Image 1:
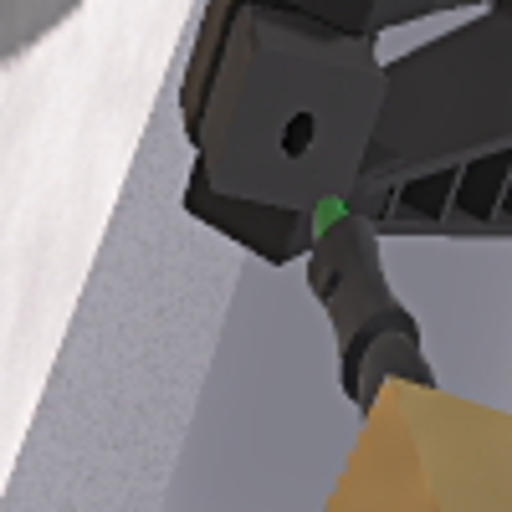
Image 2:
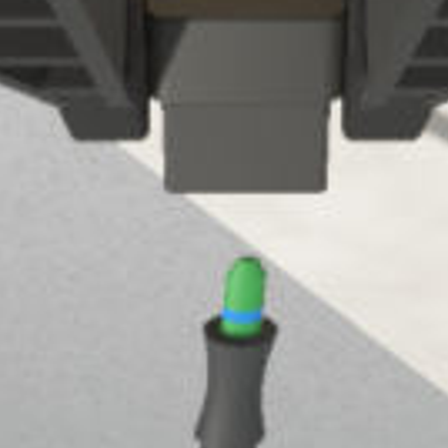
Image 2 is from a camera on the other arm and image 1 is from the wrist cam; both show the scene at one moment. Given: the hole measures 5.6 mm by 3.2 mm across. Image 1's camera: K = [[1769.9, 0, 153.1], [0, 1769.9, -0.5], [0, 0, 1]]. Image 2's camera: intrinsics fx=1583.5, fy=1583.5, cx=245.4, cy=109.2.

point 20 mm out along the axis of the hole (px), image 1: (327, 223)
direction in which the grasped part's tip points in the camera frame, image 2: [0.08, -0.80, -0.60]
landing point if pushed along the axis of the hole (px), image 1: (299, 138)
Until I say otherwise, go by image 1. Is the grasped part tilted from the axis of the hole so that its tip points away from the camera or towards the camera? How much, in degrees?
away, 4.6°
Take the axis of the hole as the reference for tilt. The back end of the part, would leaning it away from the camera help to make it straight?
Yes
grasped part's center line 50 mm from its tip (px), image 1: (425, 475)
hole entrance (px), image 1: (298, 135)
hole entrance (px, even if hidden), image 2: (245, 151)
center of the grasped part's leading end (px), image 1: (322, 207)
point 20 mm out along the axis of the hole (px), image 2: (245, 281)
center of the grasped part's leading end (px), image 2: (248, 258)
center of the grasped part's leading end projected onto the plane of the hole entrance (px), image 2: (248, 152)
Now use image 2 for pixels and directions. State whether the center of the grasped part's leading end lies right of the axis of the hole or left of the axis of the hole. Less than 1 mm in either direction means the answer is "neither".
neither
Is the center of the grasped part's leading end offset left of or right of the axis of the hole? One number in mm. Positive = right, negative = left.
+0.3
